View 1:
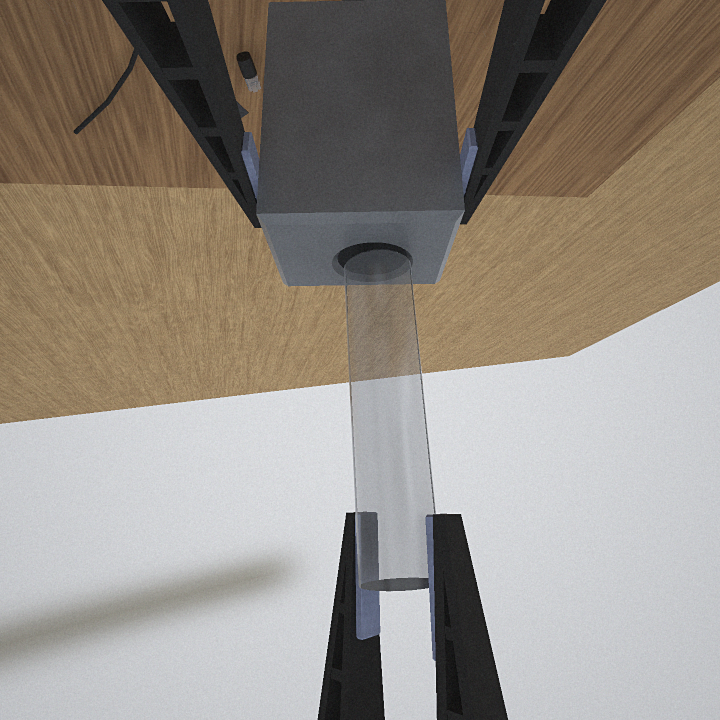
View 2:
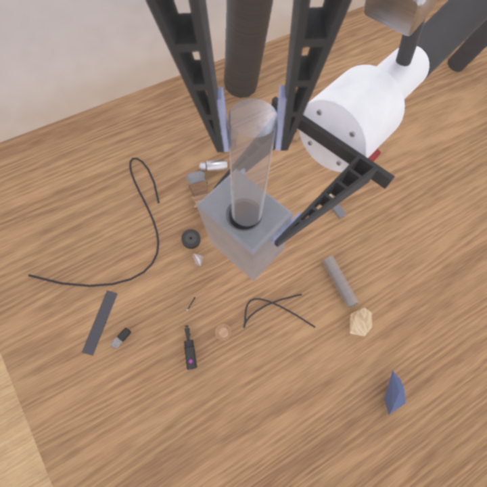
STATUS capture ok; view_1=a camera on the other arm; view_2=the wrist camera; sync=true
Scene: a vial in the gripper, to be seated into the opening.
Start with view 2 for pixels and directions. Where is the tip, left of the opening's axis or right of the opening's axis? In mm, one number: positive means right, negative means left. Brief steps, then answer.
Tip at [246, 213], opening at [243, 214]
Gap along the axis ≈ 1.6 mm
Pushed straight in, it lands at [246, 214]
Its miss has a component of 3.0 px right
Scale that way ≈ 1.38 px/mm
Offset = 3.0 / 1.38 = 2.2 mm
Answer: 2.2

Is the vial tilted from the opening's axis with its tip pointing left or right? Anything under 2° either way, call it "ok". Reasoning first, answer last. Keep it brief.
Tip at [246, 213]
50 mm back along its center line: [249, 173]
If it were straight, that would be at [244, 173]
The difference has a component of 5.0 px right
At about 1.77 px/mm, that's 5.0 / 1.77 = 2.8 mm
Its back end leans asin(2.8 / 50) = 3° that way, so its tip points left
Answer: Left

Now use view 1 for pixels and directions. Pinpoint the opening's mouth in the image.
[372, 263]

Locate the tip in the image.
[377, 265]

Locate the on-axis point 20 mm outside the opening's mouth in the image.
[373, 321]

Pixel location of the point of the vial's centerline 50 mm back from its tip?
[388, 418]

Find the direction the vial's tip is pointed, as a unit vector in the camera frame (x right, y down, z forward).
[-0.05, -0.95, 0.32]

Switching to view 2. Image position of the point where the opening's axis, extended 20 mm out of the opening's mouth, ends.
[242, 201]

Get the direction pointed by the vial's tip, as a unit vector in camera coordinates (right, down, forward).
[-0.02, 0.35, 0.94]

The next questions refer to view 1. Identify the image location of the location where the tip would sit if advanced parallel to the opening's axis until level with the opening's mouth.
[376, 261]

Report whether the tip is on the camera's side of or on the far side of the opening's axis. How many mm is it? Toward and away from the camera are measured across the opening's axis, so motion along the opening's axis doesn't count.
Camera's side, 1.5 mm
